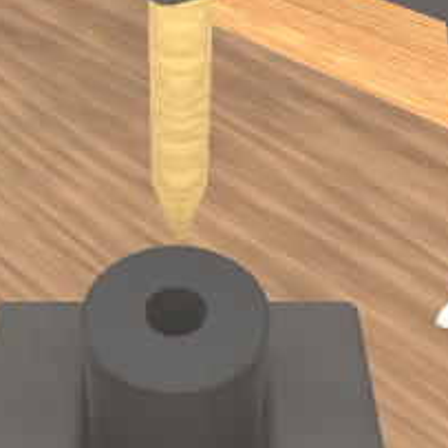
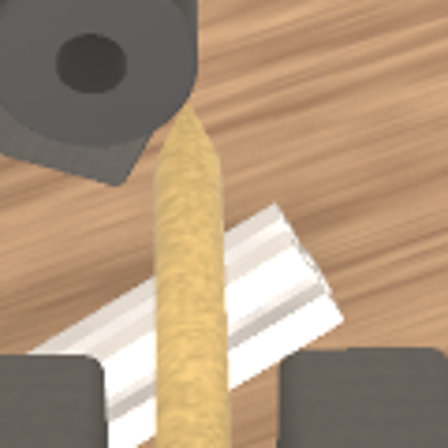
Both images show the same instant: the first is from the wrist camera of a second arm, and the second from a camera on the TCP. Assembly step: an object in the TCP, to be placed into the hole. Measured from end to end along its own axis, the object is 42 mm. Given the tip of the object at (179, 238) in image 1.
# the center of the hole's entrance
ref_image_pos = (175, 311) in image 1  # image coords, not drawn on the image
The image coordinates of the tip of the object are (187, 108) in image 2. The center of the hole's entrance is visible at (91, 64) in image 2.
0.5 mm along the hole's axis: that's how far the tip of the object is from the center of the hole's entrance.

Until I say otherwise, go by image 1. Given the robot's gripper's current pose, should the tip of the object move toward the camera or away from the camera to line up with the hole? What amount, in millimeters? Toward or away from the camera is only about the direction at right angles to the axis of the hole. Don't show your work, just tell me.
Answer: Toward, 7.7 mm
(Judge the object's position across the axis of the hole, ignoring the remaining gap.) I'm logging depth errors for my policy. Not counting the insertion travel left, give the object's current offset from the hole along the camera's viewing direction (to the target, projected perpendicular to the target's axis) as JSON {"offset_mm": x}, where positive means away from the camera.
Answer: {"offset_mm": 7.7}
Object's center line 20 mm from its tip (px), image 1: (180, 48)
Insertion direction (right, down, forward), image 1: [-0.01, 0.73, 0.69]
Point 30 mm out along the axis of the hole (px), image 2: (76, 352)
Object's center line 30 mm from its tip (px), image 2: (192, 399)
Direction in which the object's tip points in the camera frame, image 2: [-0.04, -0.62, 0.79]
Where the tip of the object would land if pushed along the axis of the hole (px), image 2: (186, 104)
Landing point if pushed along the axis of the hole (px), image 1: (179, 242)
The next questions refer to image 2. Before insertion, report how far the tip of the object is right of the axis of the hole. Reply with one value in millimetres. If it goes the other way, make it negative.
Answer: 6.9
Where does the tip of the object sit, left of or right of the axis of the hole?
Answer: Right
